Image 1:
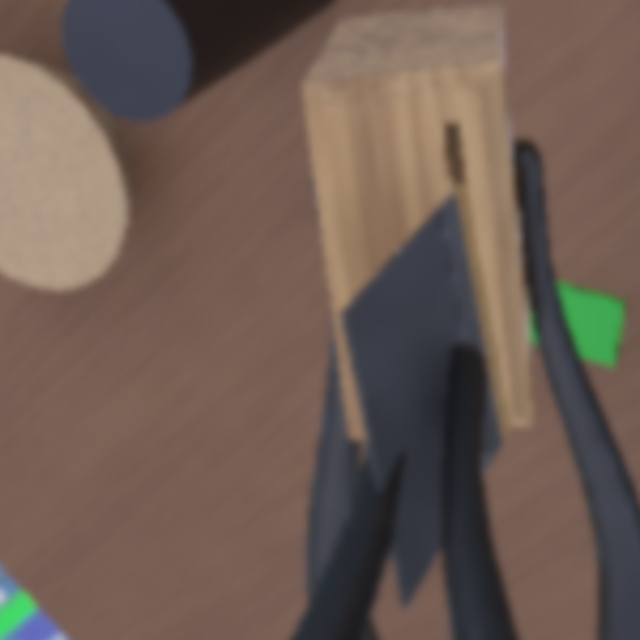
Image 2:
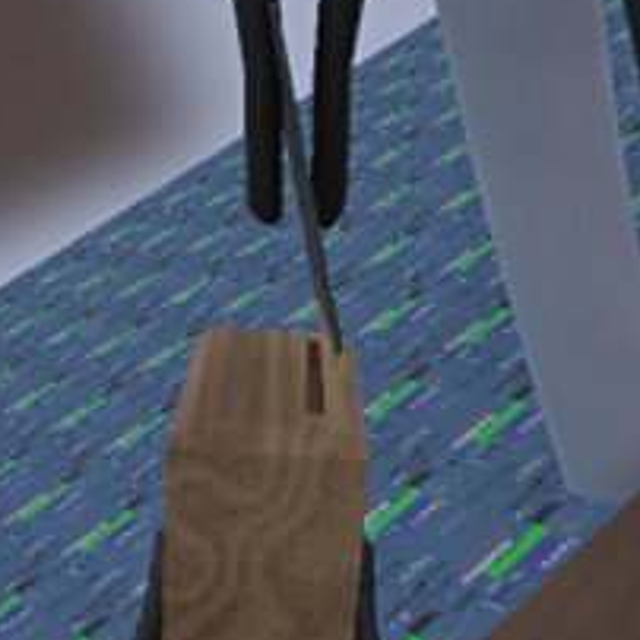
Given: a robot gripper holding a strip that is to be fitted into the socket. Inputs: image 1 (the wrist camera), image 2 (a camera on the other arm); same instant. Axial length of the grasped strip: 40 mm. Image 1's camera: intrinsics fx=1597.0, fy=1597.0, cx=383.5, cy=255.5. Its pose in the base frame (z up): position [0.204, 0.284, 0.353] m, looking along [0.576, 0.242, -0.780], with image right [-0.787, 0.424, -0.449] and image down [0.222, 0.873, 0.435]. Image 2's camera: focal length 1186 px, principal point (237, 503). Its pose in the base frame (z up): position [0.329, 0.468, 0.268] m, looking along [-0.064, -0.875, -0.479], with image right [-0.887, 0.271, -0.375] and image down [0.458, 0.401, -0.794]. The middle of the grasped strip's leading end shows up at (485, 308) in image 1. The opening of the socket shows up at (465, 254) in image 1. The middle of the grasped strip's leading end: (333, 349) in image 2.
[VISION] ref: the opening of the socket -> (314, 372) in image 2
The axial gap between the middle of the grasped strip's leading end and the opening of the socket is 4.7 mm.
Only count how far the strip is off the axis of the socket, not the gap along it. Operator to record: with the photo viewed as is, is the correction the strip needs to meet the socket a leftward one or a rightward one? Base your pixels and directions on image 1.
Leftward
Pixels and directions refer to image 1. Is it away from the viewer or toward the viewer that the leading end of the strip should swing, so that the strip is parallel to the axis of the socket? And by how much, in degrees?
3.3° away
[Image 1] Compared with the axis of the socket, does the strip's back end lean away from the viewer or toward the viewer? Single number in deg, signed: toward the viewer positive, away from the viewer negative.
-3.3
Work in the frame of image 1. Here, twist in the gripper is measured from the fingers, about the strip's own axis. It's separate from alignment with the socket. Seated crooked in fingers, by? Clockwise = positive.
-15.1°
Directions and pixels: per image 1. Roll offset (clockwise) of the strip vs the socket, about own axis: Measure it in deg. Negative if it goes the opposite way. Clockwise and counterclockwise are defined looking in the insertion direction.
-4.3
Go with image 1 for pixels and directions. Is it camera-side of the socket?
No.
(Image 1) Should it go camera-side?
Yes.
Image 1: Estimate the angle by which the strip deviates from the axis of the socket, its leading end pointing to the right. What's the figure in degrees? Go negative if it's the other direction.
14.2
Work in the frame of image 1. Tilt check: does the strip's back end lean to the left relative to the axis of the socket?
Yes
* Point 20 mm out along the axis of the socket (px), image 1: (461, 311)
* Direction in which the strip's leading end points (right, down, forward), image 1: [0.31, -0.33, 0.89]
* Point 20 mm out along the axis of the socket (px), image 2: (326, 213)
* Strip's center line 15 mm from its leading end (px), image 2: (310, 227)
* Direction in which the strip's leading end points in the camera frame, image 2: [0.21, 0.89, 0.40]
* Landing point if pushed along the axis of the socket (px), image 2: (330, 386)
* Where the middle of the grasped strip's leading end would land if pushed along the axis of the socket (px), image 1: (485, 294)
